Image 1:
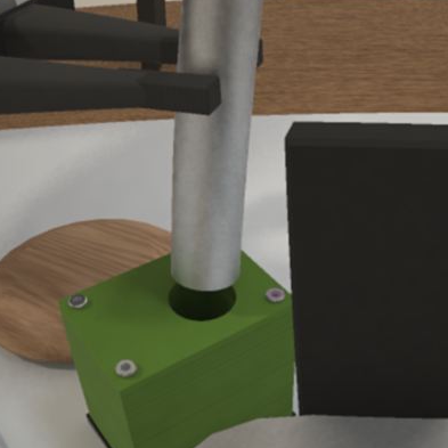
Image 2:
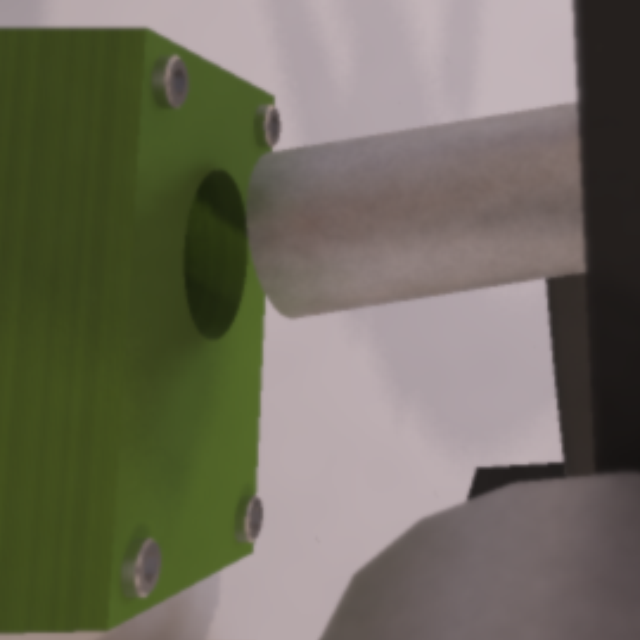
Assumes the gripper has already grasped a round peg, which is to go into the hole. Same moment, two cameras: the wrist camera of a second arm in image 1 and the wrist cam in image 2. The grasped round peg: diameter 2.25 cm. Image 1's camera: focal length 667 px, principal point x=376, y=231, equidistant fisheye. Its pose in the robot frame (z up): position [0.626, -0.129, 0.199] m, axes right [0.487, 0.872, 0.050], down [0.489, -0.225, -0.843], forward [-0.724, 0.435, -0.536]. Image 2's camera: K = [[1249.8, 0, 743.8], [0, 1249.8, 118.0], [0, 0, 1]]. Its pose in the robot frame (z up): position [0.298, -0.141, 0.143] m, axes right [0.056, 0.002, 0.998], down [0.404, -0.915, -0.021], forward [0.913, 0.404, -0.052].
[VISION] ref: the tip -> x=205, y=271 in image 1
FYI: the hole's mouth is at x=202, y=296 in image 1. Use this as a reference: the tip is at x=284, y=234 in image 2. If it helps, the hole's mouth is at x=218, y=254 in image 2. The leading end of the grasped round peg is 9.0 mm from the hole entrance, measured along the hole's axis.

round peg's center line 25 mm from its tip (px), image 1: x=208, y=202
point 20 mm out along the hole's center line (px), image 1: x=199, y=249
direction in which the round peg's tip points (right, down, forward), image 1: [-0.15, 0.88, 0.45]
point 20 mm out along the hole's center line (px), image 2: x=369, y=252
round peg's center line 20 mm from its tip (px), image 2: x=431, y=211
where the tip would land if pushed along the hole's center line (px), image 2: x=216, y=235
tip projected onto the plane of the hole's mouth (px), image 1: x=206, y=292
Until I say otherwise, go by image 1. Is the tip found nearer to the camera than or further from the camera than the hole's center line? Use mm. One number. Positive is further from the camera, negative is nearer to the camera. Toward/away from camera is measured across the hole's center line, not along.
2.1
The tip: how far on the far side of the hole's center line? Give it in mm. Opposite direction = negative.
2.1
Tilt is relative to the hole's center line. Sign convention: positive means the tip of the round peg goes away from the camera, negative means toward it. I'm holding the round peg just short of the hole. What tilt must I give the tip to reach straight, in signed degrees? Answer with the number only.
9
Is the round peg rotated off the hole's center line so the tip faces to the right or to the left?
left
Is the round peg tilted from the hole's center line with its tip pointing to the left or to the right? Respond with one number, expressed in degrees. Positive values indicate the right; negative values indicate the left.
-4
